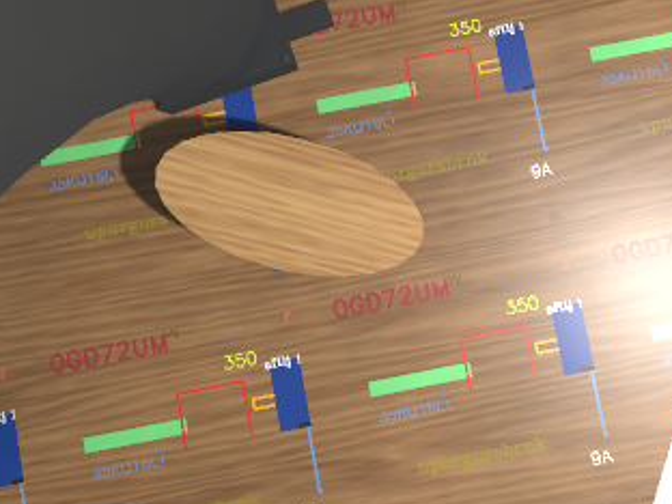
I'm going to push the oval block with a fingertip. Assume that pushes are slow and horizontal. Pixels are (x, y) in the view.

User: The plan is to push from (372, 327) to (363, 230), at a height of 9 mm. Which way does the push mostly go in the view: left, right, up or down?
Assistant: up

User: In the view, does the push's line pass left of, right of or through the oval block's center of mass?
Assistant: Right of it

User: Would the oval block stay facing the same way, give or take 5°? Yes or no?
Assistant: No
